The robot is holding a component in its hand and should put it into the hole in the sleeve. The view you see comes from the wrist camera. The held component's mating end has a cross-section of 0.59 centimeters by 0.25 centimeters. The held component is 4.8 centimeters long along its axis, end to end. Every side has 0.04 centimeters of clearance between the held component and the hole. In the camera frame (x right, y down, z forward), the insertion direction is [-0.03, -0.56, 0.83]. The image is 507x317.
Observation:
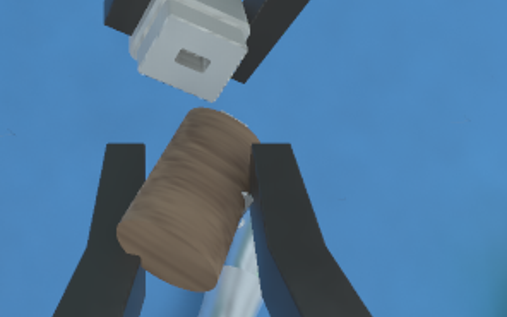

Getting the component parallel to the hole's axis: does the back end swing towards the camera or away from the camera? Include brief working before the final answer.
Tip at (231, 122)
30 mm back along its center line: (195, 195)
If it were straight, that would be at (253, 228)
The difference has a component of 34.5 px towards the camera
At about 4.86 px/mm, that's 34.5 / 4.86 = 7.1 mm
Its back end leans asin(7.1 / 30) = 14° that way, so its tip points away from the camera
=> Away
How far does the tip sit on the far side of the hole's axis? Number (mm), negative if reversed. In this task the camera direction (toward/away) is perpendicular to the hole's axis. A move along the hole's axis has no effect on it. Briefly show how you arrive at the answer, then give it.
Tip at (231, 122), hole at (192, 61)
Gap along the axis ≈ 11.3 mm
Pushed straight in, it lands at (224, 90)
Its miss has a component of 34.7 px away from the camera
Scale that way ≈ 4.34 px/mm
Offset = 34.7 / 4.34 = 8.0 mm
=> 8.0
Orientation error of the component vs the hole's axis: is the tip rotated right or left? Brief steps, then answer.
Tip at (231, 122)
30 mm back along its center line: (195, 195)
If it were straight, that would be at (253, 228)
The difference has a component of 50.6 px left
At about 6.38 px/mm, that's 50.6 / 6.38 = 7.9 mm
Its back end leans asin(7.9 / 30) = 15° that way, so its tip points right
=> Right
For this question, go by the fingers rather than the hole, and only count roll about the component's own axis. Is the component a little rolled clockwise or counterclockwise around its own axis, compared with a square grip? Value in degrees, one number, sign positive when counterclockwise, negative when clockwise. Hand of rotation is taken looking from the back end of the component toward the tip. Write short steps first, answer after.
Across its tip, its midline runs from (217, 114) to (244, 130)
Square in the fingers, that would run from (215, 120) to (246, 124)
So it's rolled about 28° clockwise
=> -28
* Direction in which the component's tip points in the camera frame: [0.28, -0.38, 0.88]
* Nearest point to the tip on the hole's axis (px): (197, 92)
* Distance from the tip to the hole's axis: 9.5 mm
